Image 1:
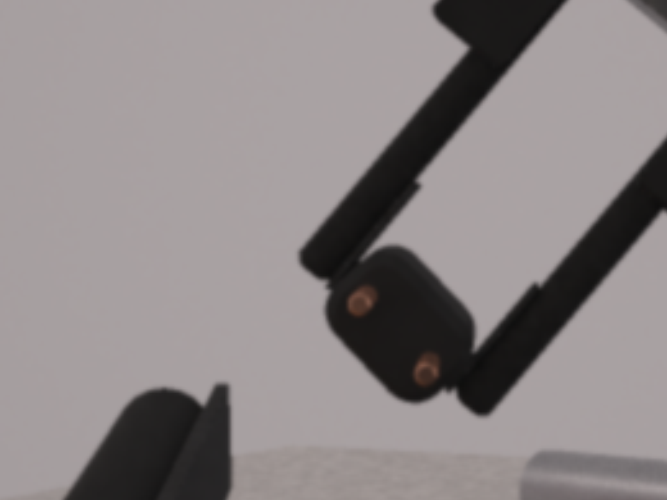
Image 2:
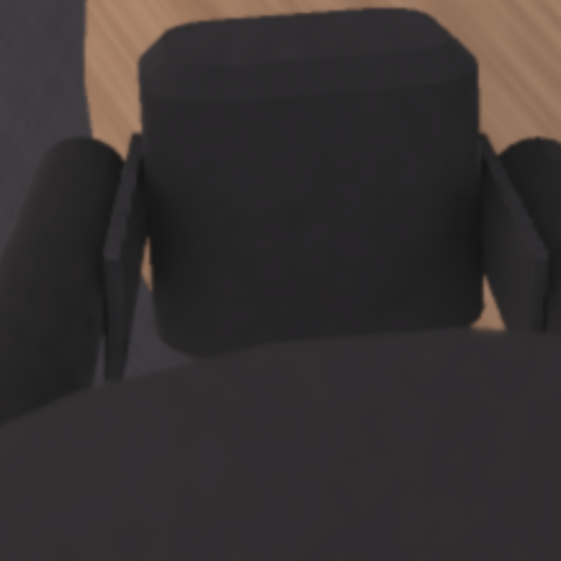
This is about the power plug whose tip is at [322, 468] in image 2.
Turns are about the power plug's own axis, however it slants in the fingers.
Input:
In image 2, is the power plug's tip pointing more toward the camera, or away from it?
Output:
Away
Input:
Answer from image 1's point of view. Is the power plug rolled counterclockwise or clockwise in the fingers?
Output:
Clockwise
